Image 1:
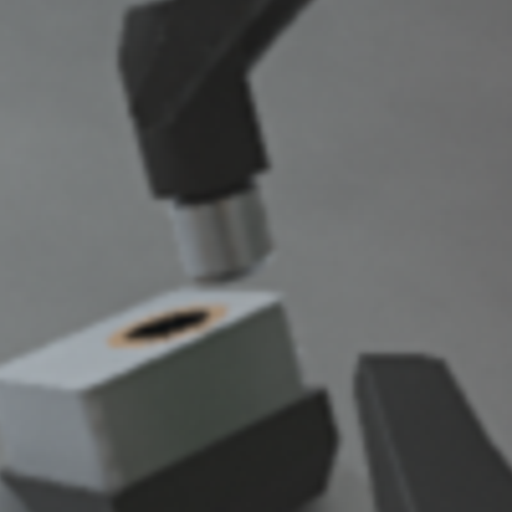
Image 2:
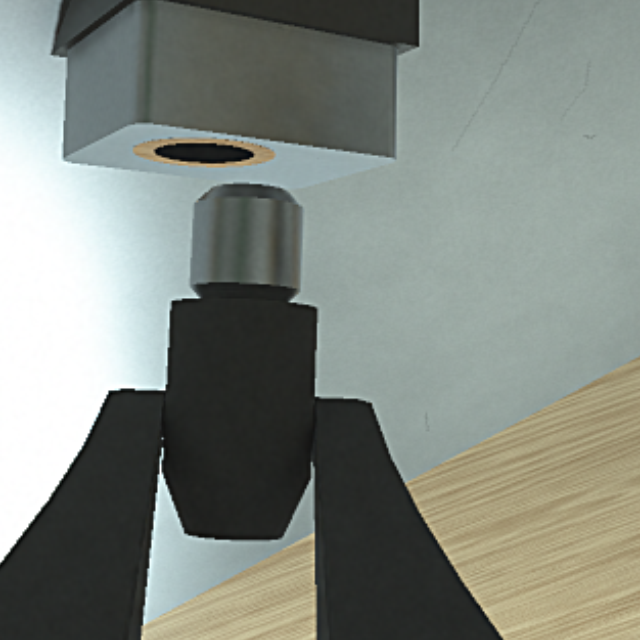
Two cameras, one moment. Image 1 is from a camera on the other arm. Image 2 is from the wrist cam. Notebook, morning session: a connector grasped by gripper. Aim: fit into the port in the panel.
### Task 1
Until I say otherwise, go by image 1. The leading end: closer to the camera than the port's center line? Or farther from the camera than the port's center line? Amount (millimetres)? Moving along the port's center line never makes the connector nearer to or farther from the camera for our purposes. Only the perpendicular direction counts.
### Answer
13.3 mm closer
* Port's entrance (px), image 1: x=167, y=325
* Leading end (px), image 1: x=234, y=274
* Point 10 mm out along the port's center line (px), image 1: x=150, y=264
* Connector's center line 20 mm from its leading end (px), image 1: x=200, y=140
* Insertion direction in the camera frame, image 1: [0.28, 0.96, 0.08]
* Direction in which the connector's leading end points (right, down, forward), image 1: [0.26, 0.96, 0.08]
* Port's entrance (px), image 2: x=204, y=153
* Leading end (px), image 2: x=249, y=190
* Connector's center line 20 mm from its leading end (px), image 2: x=241, y=355
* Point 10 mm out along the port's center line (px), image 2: x=201, y=225
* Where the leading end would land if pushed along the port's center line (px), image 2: x=251, y=127
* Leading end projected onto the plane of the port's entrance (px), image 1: x=248, y=325
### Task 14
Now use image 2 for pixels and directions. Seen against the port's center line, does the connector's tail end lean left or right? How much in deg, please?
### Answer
1.1° left
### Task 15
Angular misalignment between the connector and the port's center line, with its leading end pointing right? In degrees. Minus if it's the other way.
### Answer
1.1
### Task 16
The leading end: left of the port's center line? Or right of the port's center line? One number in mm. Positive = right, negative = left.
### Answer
6.0
